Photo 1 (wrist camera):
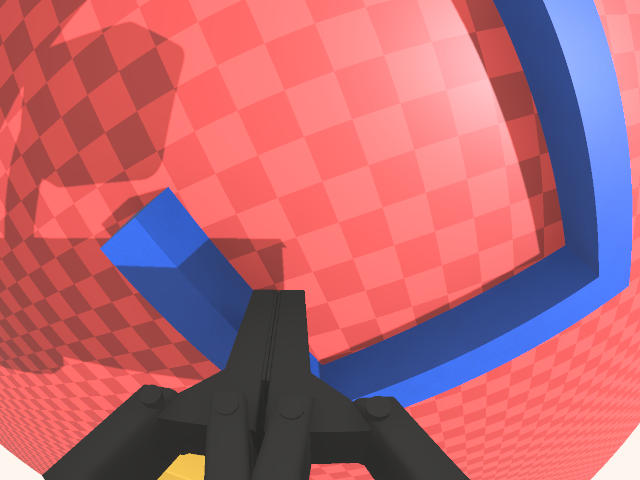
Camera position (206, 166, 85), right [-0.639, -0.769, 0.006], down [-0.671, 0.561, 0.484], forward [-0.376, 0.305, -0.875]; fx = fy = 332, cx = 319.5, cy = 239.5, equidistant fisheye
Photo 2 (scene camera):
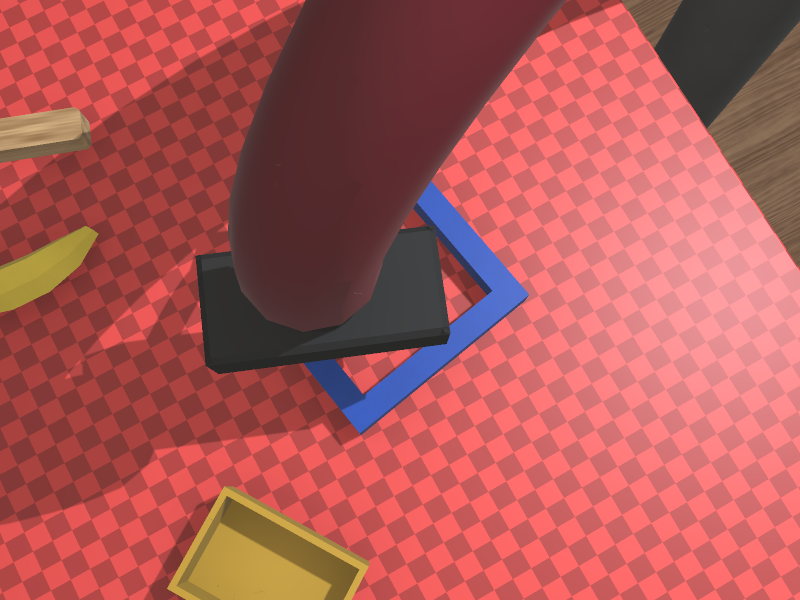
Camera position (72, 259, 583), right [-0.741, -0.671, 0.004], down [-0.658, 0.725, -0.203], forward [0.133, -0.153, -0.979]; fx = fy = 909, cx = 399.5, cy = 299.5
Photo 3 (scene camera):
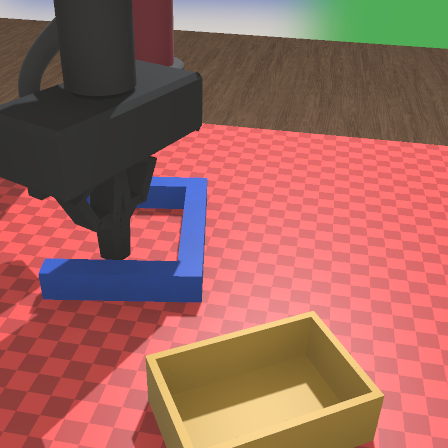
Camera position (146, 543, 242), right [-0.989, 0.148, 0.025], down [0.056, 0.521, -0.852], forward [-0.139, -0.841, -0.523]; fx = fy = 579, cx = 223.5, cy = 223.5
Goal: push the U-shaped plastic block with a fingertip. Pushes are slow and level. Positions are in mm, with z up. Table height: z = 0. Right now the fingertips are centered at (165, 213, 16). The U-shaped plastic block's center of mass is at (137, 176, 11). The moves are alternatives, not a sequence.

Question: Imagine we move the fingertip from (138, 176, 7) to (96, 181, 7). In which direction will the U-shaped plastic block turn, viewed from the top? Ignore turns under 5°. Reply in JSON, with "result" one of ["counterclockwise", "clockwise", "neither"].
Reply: {"result": "neither"}

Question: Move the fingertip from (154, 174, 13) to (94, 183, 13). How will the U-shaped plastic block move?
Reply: It slides along with almost no turn.

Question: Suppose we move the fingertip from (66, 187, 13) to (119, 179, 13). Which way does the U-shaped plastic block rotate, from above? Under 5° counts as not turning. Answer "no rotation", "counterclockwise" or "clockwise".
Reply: no rotation

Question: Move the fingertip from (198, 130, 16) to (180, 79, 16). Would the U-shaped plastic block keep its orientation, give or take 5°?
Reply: No.

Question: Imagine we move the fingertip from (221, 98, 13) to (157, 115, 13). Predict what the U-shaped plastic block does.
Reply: It slides, and turns clockwise by about 20° (seen from above).

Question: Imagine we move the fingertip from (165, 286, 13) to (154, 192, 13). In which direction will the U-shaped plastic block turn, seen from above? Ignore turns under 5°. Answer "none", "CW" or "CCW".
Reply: CW

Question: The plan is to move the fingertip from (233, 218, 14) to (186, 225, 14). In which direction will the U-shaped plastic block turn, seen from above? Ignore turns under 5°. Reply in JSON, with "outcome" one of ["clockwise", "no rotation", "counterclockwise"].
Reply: {"outcome": "counterclockwise"}

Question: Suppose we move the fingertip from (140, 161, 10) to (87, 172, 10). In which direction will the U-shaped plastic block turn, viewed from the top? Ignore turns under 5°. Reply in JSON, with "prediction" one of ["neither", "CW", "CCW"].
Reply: {"prediction": "CW"}

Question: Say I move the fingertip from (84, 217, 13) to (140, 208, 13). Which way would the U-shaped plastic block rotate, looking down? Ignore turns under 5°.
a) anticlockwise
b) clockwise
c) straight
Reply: b

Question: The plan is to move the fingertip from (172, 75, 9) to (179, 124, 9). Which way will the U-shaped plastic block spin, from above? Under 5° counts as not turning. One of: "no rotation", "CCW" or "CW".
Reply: CCW
